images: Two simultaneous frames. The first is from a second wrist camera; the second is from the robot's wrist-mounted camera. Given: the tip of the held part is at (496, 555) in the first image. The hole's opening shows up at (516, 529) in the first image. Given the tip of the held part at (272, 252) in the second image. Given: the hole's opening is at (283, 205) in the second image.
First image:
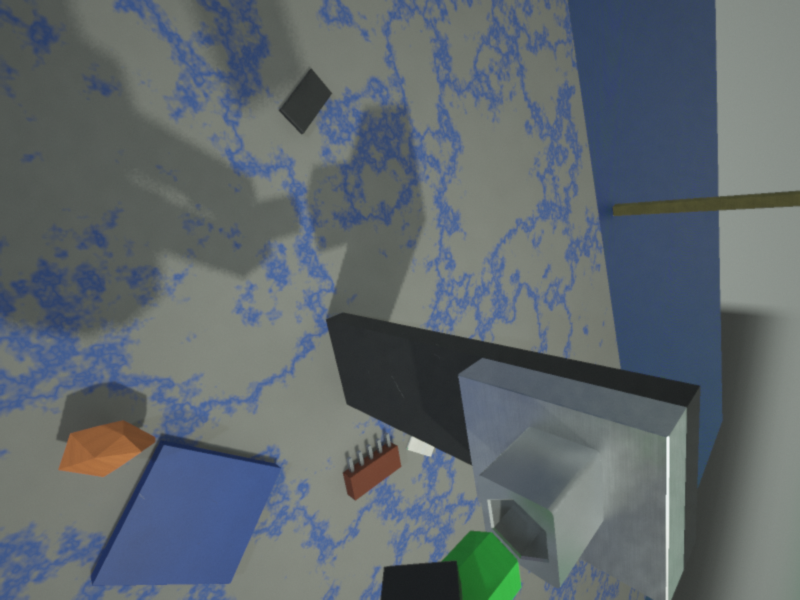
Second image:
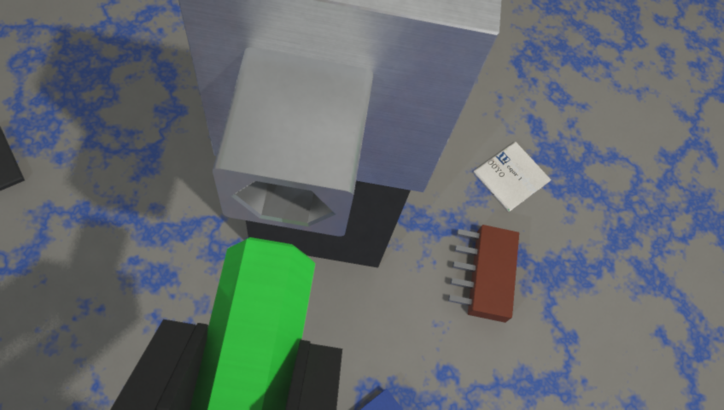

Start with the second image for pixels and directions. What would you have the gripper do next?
It's lined up and straight, so guide it straight in.
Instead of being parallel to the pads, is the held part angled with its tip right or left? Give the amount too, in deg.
0°
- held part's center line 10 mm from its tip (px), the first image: (472, 584)
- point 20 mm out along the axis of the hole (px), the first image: (472, 583)
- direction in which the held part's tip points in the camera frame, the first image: [0.72, -0.32, 0.61]
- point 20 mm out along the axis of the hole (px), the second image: (263, 301)
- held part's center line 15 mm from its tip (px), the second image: (255, 329)
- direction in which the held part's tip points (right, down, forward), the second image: [0.14, -0.91, 0.40]
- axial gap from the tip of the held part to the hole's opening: 10.4 mm
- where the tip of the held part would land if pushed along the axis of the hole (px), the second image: (282, 204)
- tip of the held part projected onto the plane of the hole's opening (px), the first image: (517, 529)
